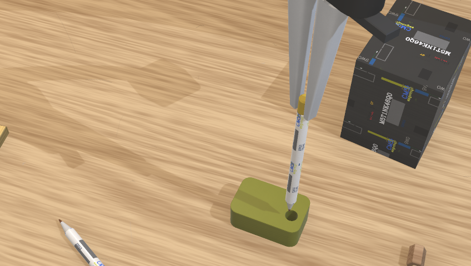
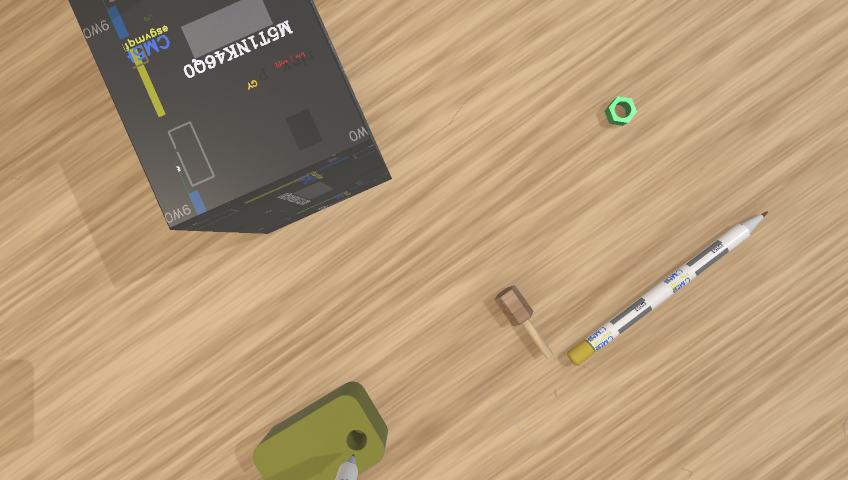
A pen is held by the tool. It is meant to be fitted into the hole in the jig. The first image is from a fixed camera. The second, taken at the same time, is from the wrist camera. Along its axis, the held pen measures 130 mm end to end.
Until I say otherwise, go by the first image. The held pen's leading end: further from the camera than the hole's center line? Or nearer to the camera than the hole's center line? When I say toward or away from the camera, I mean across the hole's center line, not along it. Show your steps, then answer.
The first image: leading end at (289,211), hole at (291,215)
The second image: leading end at (353,454), hole at (356,440)
Let g be the gap along the axis, d the offset away from the first image's camera, and s the offset to the right in the first image
s ≈ -2.2 mm
In the first image it looks 3.3 mm out along the axis: 0.55 g + 0.84 d = 3.3
In the second image it looks 6.4 mm out along the axis: 0.41 g - 0.41 d - 0.81 s = 6.4
Solving: g = 9.2 mm, d = -2.1 mm
Answer: Nearer
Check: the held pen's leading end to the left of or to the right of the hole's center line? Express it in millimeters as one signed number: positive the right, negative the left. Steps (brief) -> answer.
Leading end at (289,211), hole at (291,215)
Gap along the axis ≈ 9.1 mm
Pushed straight in, it lands at (288,217)
Its miss has a component of 2.8 px to the left
Scale that way ≈ 1.27 px/mm
Offset = 2.8 / 1.27 = 2.2 mm
Answer: -2.2
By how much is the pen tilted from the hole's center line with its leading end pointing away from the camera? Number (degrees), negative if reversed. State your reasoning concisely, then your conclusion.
If it were straight, the pen would be seen about 34° from end-on
It's seen about 33° from end-on
Its back end leans 34 - 33 = 1° nearer to the camera, so its leading end points further from the camera
Answer: 1
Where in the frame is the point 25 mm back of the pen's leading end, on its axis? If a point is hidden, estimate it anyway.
(291,192)
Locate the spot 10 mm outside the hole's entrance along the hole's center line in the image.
(292,208)
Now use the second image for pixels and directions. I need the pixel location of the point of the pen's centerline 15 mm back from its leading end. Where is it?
(348,470)
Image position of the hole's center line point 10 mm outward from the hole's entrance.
(353,449)
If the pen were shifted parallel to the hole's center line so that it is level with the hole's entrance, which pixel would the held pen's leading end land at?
(356,446)
